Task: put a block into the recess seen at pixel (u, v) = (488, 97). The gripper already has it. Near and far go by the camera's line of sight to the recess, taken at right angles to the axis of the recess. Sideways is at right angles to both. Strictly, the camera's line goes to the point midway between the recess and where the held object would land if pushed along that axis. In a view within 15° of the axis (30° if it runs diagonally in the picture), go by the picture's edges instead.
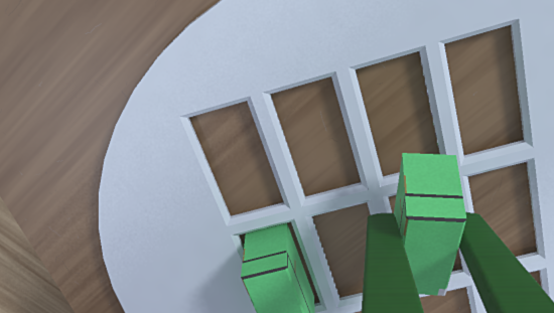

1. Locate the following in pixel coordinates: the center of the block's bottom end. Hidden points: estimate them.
(421, 194)

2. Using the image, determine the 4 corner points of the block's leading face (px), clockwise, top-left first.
(404, 153), (453, 155), (436, 230), (393, 228)

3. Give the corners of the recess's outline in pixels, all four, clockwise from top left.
(445, 45), (513, 25), (527, 144), (465, 160)

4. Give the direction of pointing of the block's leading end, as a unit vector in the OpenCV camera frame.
[0.09, -0.71, 0.70]

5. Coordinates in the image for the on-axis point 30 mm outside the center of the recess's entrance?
(528, 147)

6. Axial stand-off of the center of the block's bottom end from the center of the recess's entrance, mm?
10 mm

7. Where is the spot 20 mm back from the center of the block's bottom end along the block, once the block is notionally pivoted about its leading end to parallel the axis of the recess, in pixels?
(437, 237)

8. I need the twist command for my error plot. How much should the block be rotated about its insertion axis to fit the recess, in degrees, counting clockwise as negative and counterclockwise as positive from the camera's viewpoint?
16°

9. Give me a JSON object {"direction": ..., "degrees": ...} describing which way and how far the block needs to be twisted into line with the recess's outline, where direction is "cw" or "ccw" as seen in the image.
{"direction": "ccw", "degrees": 16}

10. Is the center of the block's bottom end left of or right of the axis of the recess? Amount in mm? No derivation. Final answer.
Left, 27 mm

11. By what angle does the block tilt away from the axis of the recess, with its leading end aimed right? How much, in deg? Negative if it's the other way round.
13

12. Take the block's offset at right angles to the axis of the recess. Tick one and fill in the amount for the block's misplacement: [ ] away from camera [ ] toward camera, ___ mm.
Away from camera, 11 mm

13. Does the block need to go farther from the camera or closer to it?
Closer to the camera, by 11 mm.

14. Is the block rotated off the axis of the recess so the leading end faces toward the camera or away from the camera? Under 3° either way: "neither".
Toward

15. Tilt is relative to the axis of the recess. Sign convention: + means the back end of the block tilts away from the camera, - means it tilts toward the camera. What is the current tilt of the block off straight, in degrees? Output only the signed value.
+11
